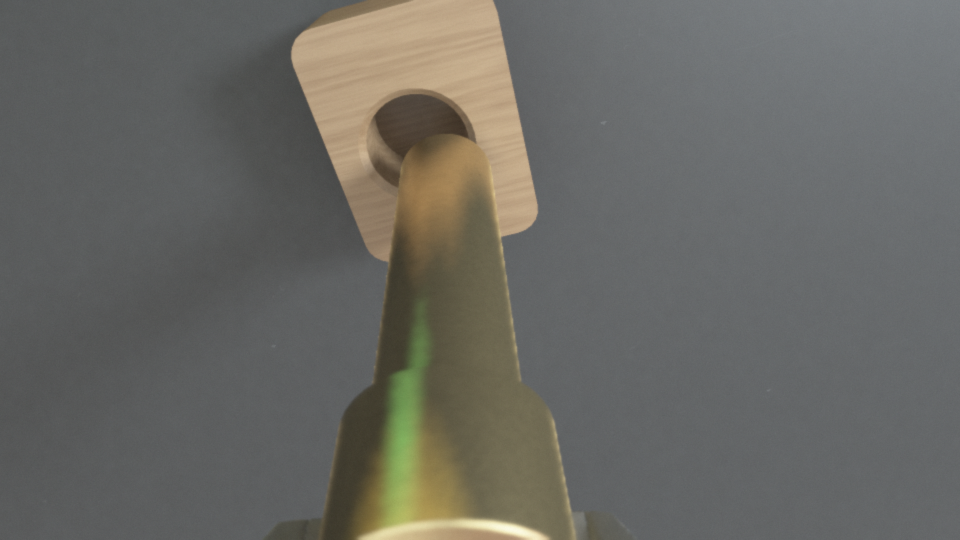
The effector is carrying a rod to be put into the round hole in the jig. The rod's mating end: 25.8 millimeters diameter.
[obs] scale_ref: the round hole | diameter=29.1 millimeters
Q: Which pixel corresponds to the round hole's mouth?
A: (417, 148)
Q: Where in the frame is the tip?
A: (446, 176)
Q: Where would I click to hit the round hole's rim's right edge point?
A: (469, 151)
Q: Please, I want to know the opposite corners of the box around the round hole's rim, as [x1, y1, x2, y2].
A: [365, 96, 469, 195]
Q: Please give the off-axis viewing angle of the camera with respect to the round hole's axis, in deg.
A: 20.3°
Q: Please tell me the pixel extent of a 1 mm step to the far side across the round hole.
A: 3.4
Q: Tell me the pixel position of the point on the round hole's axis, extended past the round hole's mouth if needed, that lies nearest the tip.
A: (417, 152)
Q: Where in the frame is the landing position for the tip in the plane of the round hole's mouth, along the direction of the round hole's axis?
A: (446, 171)
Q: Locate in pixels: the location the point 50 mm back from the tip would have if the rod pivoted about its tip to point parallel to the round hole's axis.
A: (446, 270)
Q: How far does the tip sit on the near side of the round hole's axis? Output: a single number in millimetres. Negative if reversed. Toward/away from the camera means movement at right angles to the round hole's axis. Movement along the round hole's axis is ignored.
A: -6
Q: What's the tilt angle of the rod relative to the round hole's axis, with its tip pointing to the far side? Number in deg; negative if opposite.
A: -4.6
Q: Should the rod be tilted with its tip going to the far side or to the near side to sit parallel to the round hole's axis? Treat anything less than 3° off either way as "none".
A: far side
